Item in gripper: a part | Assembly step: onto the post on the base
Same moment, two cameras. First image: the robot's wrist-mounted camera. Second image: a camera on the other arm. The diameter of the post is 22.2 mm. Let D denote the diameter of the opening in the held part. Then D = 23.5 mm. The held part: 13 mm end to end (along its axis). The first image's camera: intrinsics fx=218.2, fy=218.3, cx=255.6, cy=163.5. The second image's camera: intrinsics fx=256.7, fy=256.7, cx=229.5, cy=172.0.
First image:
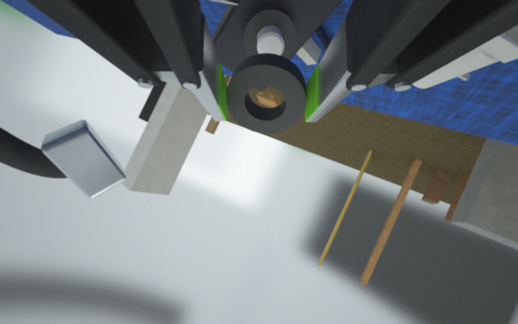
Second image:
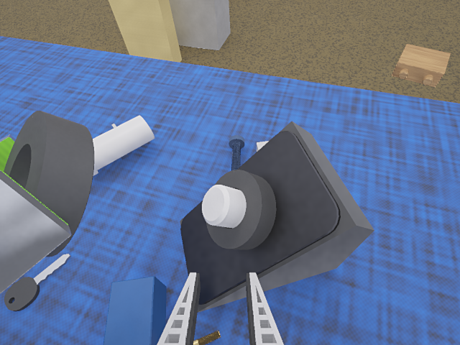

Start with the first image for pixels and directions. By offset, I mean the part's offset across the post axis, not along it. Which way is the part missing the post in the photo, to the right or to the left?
It's missing it to the left.

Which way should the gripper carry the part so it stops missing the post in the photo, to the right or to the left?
It should carry it to the right.

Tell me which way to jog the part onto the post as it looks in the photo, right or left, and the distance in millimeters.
Right, 4.8 millimeters

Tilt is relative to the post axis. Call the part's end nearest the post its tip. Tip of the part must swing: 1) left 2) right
1

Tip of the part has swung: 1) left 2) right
2

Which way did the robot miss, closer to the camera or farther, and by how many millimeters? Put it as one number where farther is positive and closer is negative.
-4.7 mm

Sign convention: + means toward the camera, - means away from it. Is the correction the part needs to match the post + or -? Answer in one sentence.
The correction is -.
